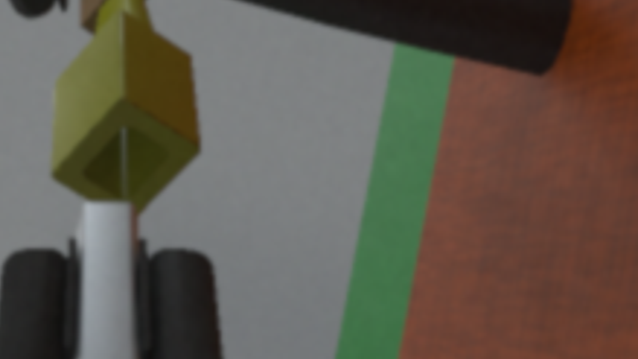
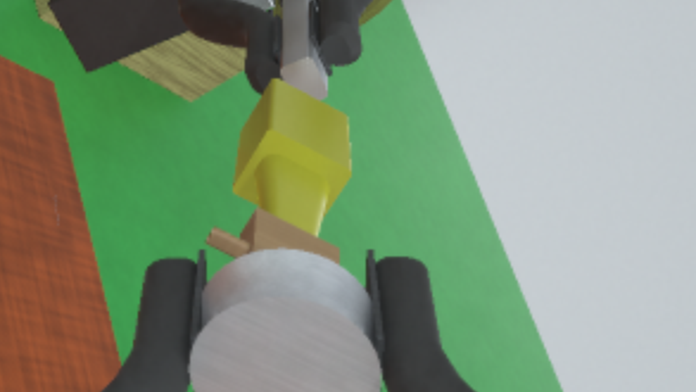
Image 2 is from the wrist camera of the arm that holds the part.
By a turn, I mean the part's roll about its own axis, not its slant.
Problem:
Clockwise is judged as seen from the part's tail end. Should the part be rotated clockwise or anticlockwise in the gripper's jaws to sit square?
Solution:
anticlockwise
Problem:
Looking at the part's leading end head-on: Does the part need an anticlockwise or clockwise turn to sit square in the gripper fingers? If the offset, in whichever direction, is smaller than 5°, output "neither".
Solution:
clockwise
